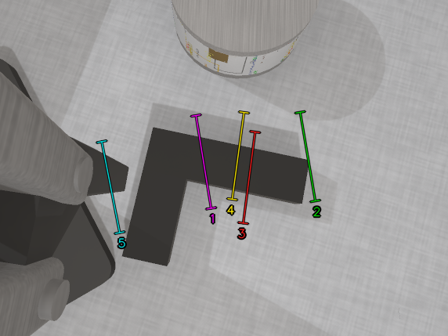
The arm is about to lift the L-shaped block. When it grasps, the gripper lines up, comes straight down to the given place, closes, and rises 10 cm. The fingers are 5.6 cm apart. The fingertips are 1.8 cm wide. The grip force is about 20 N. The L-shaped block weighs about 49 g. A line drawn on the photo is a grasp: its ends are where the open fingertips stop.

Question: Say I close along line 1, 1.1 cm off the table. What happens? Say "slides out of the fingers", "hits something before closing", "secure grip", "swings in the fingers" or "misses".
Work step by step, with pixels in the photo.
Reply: Open fingertips: [195, 115] and [211, 208]
Way in: clear.
The fingers overlap it by 0.3 cm from their tips.
Width at the pads: 3.4 cm
Once gripped, the pads press on it head-on.
Weight: about 49 g
Center of mass: [201, 183], 1.3 cm horizontally from the middle of where it's gripped
The pads can hold that.
Answer: secure grip
